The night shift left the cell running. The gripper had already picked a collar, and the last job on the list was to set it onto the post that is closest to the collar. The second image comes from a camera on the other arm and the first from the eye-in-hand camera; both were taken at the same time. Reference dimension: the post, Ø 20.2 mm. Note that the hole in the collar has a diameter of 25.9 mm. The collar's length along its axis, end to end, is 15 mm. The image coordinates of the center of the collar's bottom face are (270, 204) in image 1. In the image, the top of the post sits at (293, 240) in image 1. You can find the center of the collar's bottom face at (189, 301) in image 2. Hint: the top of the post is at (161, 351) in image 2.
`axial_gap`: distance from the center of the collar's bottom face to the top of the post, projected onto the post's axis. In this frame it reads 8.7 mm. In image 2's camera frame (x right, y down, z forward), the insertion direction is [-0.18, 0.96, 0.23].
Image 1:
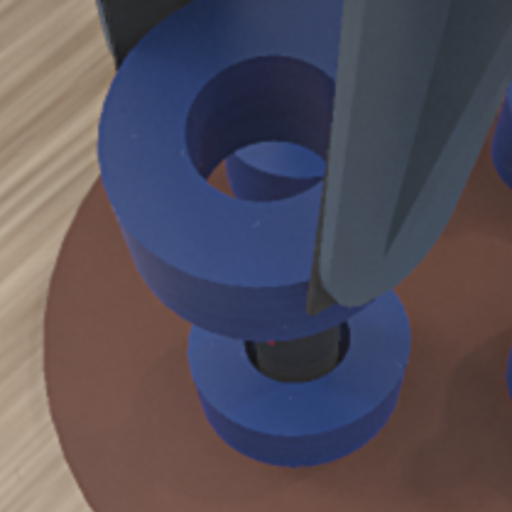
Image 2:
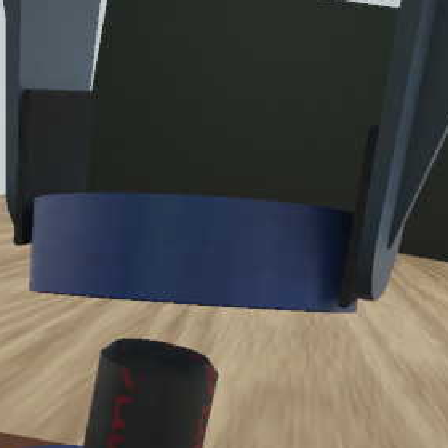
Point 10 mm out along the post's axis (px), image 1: (292, 192)
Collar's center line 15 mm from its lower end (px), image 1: (266, 127)
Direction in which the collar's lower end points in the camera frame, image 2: [-0.06, 0.99, 0.10]
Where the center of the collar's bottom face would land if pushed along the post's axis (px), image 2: (179, 350)

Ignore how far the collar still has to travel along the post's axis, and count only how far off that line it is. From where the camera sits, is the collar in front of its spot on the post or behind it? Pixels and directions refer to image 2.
behind

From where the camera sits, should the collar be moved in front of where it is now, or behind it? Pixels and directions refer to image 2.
in front

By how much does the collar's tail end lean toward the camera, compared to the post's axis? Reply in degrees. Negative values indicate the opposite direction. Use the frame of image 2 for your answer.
-7

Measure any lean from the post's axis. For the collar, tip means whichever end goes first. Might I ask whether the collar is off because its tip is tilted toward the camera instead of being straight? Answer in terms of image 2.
Yes
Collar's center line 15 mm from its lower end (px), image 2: (196, 211)
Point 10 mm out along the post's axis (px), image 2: (173, 292)
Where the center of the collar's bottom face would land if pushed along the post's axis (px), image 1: (273, 245)

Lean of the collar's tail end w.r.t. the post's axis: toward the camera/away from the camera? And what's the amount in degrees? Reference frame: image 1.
Toward, 10°

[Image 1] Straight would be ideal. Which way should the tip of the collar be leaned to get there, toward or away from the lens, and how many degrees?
Toward the lens, 10°
